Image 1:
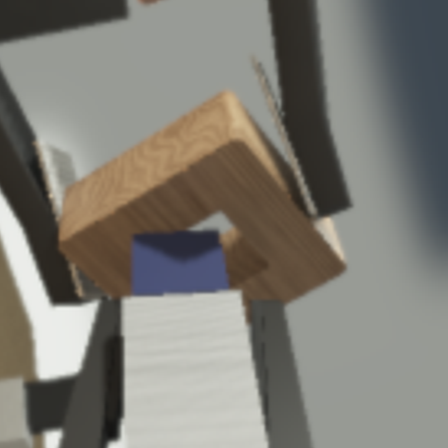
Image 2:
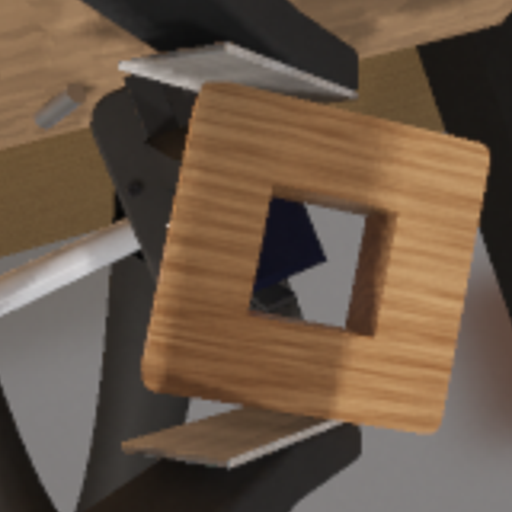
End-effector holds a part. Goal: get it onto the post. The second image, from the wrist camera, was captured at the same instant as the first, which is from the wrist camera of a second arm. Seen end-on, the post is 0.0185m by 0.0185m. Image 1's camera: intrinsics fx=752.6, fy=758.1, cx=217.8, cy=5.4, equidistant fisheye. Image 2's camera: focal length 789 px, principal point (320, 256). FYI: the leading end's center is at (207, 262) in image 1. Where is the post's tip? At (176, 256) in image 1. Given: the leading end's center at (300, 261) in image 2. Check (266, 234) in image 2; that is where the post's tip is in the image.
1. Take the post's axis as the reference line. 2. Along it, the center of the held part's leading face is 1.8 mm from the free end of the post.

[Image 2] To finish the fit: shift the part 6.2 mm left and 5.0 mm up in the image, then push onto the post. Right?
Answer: Not yet. Twist the part 34° counterclockwise, as seen from its back end. Then make that move, and guide it straight on.

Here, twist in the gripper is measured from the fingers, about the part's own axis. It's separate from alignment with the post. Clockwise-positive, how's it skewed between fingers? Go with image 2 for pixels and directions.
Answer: +12°
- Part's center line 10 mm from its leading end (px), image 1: (203, 233)
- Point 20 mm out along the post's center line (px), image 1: (171, 201)
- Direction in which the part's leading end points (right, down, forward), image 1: [0.10, 0.40, -0.91]
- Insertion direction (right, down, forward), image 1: [0.10, 0.40, -0.91]
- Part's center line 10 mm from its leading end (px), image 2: (312, 261)
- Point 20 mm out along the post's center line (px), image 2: (285, 230)
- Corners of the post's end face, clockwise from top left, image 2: (214, 212), (287, 183), (316, 255), (245, 285)
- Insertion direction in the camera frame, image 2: [-0.22, 0.00, 0.98]
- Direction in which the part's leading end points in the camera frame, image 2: [-0.22, 0.00, 0.98]
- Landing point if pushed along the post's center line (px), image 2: (299, 261)
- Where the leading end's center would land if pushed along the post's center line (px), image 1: (208, 267)

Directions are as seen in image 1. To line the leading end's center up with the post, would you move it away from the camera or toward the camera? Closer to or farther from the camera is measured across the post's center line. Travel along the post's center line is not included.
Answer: Toward
